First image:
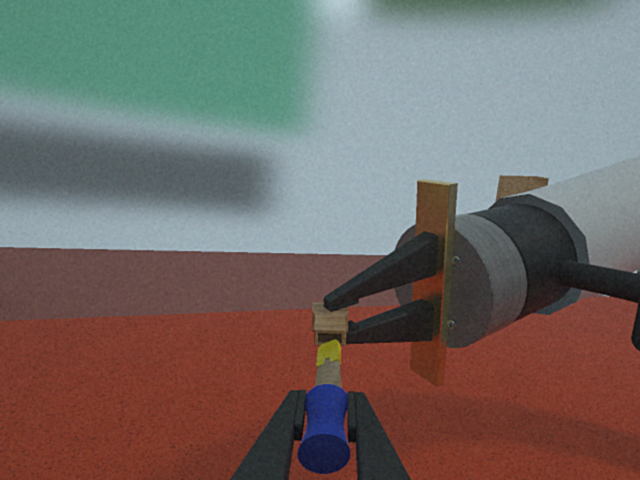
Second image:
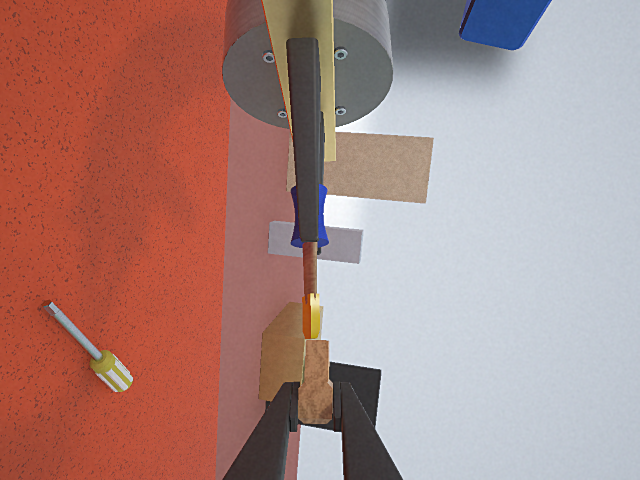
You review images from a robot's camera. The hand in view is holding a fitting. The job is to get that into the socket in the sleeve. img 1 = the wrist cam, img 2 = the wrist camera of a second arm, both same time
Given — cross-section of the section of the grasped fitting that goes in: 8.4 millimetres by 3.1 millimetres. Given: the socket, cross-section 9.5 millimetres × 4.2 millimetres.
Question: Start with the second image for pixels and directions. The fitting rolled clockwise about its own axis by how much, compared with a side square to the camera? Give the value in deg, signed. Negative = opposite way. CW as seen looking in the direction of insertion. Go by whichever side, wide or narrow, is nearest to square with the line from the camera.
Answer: -20

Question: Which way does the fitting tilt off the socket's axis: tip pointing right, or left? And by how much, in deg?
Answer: Right, 3 degrees

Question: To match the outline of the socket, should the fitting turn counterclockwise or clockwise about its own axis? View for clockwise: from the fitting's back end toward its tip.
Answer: Clockwise

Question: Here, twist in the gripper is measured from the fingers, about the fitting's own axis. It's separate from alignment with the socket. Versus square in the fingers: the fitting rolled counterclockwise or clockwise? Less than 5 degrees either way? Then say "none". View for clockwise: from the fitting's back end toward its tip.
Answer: Counterclockwise
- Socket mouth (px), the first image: [329, 338]
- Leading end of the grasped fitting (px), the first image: [329, 343]
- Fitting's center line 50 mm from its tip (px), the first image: [324, 447]
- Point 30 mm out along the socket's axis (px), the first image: [329, 385]
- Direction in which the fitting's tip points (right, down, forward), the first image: [0.04, -0.30, 0.95]
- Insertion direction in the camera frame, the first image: [0.01, -0.26, 0.97]
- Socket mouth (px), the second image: [318, 340]
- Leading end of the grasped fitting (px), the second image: [311, 338]
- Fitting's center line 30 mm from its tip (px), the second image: [309, 250]
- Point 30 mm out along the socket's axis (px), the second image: [320, 250]
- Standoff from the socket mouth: 0 mm
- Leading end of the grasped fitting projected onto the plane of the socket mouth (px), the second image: [311, 339]
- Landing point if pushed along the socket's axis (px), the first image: [329, 343]
